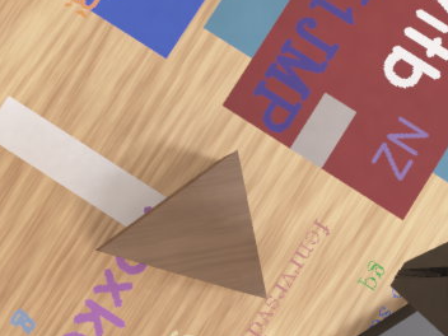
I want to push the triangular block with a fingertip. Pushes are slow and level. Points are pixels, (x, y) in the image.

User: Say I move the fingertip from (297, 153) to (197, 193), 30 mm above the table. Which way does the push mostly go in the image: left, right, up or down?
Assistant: left

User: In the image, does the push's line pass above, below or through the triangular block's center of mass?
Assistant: Above it

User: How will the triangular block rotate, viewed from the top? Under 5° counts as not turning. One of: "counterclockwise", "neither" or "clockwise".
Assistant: counterclockwise
